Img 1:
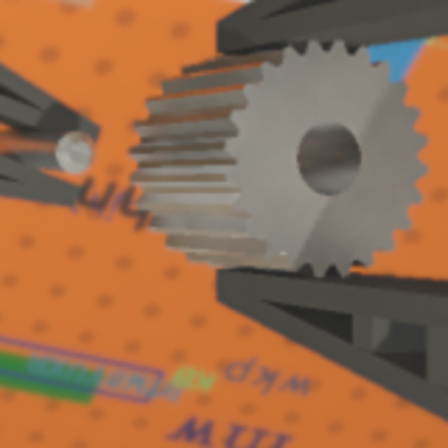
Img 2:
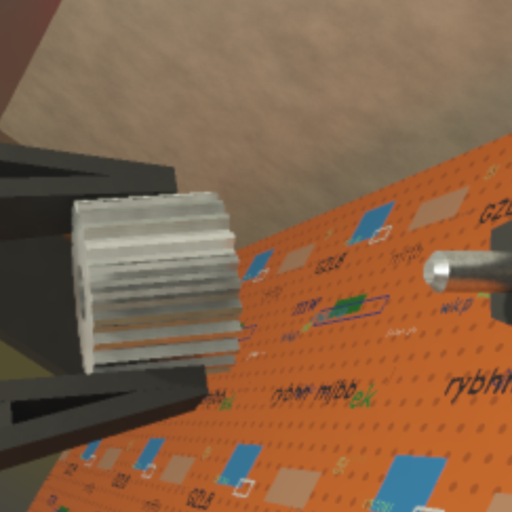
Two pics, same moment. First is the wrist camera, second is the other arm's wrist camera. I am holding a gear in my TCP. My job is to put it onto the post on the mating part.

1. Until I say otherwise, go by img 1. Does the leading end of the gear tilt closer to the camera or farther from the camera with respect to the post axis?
Closer
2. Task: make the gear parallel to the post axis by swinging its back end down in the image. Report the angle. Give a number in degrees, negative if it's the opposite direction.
4
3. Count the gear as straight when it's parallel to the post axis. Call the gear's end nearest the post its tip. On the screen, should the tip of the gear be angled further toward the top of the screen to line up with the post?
Yes
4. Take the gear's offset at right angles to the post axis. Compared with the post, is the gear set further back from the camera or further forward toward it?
Further back
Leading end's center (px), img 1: [221, 162]
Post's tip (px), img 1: [80, 153]
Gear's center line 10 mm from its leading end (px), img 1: [282, 160]
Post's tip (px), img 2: [428, 271]
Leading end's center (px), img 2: [217, 282]
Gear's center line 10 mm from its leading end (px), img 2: [137, 289]
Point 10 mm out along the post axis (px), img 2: [353, 271]
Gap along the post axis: 26 mm
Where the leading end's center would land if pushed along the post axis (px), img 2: [412, 283]
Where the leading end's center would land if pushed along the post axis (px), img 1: [112, 153]
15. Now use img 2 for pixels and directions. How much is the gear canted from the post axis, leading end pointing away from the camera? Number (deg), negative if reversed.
-3
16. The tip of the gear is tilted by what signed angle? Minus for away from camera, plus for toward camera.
+3°
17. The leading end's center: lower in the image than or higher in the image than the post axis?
Lower
